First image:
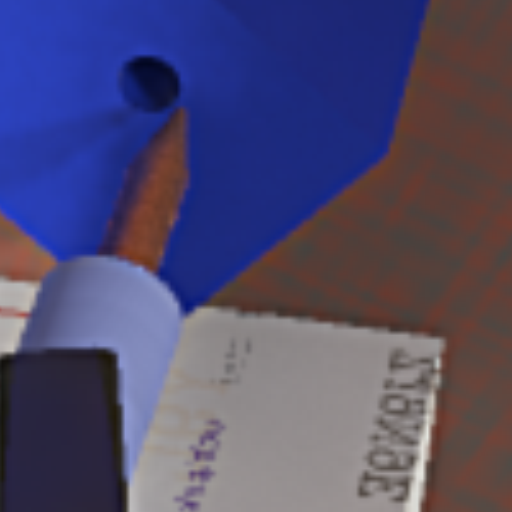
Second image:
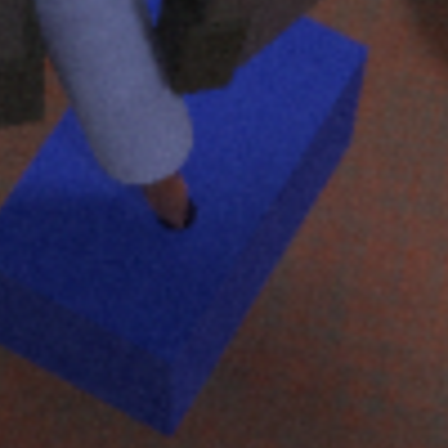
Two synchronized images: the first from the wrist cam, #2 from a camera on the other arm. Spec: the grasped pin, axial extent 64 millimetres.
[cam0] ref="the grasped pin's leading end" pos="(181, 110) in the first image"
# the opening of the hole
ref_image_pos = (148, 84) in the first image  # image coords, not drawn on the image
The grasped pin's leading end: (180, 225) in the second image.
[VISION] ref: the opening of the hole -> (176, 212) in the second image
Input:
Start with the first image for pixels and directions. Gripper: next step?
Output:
Tilt the grasped pin's back end 11° towards the camera, pivoting on its tip. Move the grasped pin 3.1 mm left and 0.8 mm away from the camera. Then push it straight in.
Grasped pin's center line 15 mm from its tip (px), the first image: (132, 247)
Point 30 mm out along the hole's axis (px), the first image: (60, 306)
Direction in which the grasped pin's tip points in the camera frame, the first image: [0.30, -0.81, 0.50]
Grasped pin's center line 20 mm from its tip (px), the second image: (145, 145)
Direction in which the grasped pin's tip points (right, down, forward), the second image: [0.19, 0.42, 0.89]
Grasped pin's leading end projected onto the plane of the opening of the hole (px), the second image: (180, 236)
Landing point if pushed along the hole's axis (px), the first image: (188, 90)
